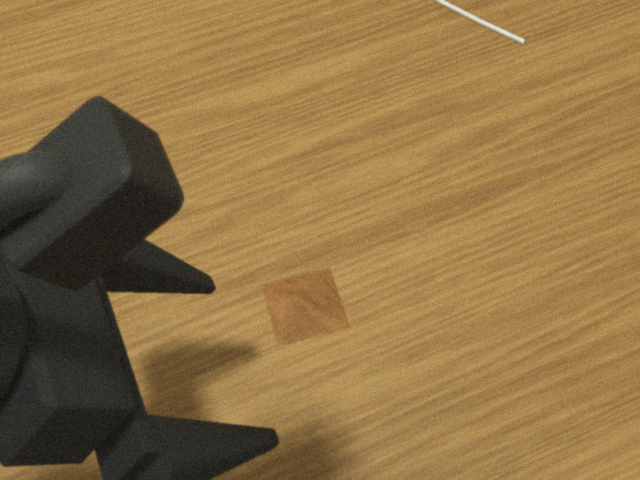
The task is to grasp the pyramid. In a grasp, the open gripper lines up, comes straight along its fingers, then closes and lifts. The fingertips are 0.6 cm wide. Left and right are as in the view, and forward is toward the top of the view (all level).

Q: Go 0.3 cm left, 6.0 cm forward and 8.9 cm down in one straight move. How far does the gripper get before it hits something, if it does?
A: About 7.9 cm
